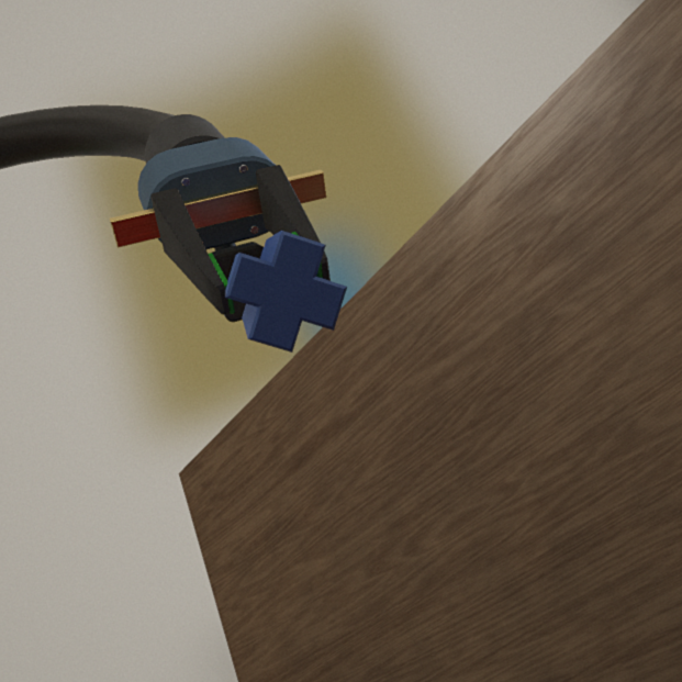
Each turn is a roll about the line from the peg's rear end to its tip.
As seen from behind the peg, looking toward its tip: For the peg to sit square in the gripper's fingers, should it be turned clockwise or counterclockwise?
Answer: clockwise

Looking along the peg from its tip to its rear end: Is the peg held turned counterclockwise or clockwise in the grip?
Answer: clockwise

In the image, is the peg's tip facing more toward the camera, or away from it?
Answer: toward
